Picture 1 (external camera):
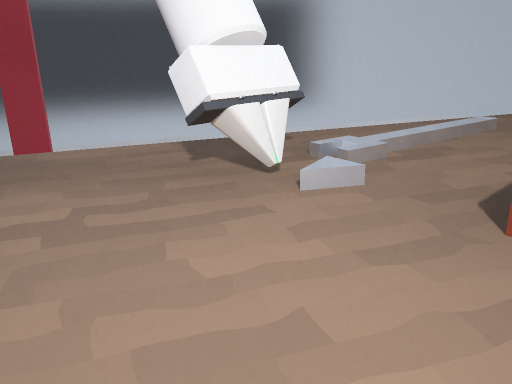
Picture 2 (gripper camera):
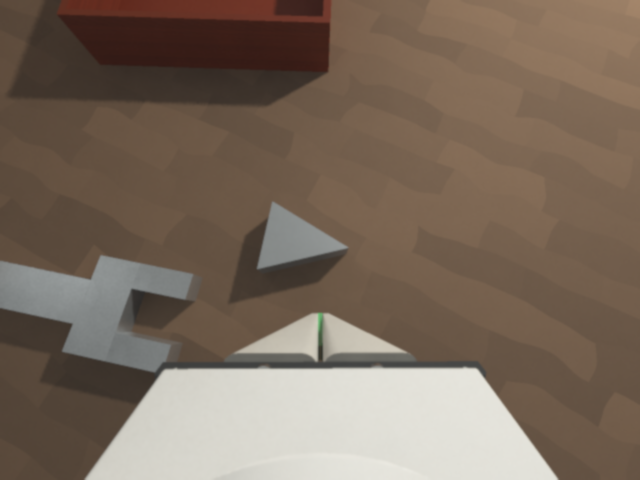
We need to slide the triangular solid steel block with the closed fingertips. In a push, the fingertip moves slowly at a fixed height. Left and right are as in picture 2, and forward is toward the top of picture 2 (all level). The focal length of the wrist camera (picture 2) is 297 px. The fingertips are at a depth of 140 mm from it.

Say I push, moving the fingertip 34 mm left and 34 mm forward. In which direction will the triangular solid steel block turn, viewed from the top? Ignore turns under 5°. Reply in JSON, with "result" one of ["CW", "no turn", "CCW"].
{"result": "CW"}

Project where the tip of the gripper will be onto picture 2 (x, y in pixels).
(251, 248)

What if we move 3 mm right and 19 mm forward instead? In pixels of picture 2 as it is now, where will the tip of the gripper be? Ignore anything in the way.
(326, 279)

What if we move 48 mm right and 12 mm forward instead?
(419, 292)

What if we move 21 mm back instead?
(320, 366)

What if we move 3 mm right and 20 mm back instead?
(327, 365)
